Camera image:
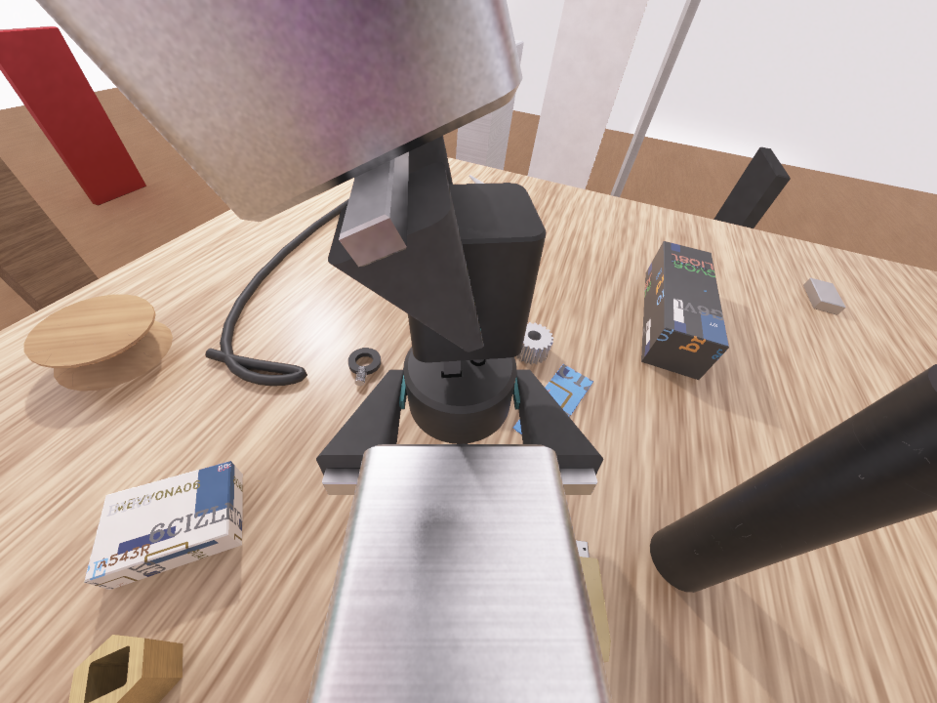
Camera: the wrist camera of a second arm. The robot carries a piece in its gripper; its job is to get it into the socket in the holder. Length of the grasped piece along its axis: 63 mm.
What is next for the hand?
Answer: It's lined up and straight, so slide it straight in.
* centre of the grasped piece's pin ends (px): [463, 359]
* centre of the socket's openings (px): [463, 360]
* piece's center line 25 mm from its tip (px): [465, 313]
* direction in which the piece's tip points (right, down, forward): [-0.01, 0.67, 0.74]
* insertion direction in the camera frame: [-0.01, 0.67, 0.74]
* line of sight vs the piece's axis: 40.4°

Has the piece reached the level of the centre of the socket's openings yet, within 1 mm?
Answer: yes
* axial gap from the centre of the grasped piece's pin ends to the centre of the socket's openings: 0 mm
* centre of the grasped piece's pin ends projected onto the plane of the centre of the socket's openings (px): [463, 360]
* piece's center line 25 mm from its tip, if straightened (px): [465, 313]
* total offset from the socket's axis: 0 mm
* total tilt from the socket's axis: 0.1°
